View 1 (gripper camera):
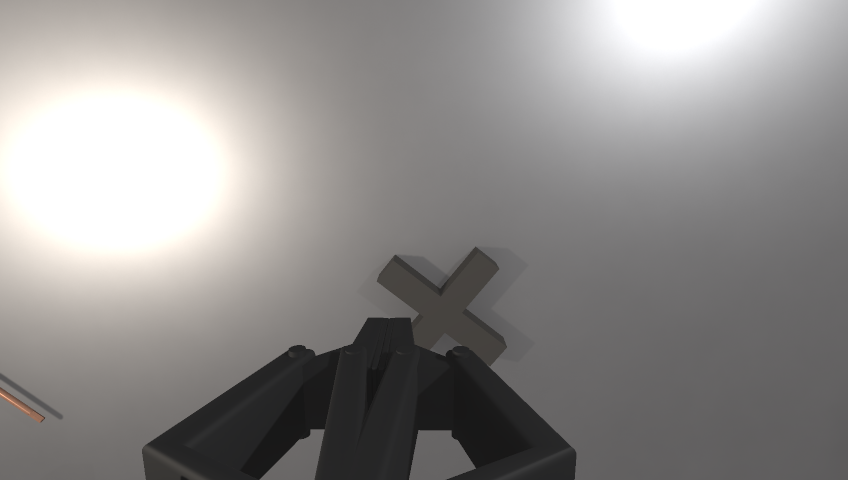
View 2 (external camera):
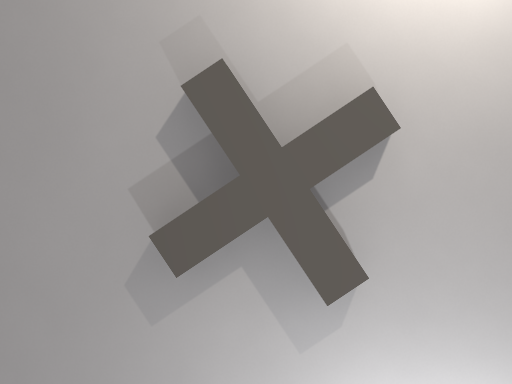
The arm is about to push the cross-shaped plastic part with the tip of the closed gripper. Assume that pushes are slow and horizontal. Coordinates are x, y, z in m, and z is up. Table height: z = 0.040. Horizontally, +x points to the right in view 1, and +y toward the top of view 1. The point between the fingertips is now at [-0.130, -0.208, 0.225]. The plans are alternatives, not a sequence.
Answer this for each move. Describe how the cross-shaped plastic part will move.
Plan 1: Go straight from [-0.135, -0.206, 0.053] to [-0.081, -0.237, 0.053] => It slides, and turns clockwise by about 25° (seen from above).
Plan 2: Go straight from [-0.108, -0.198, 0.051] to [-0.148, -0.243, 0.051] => It slides, and turns counterclockwise by about 30° (seen from above).
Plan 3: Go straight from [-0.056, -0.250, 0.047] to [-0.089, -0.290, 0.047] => It slides, and turns clockwise by about 35° (seen from above).
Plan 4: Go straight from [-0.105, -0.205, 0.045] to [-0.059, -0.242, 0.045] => It slides, and turns clockwise by about 40° (seen from above).
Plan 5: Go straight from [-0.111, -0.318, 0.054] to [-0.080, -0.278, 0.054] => It slides, and turns counterclockwise by about 25° (seen from above).
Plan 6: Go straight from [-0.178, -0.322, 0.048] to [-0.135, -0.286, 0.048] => It slides along with almost no turn.
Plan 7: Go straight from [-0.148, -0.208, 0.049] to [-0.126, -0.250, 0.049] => It slides, and turns counterclockwise by about 15° (seen from above).
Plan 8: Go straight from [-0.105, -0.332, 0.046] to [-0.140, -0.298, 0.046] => It slides, and turns clockwise by about 25° (seen from above).
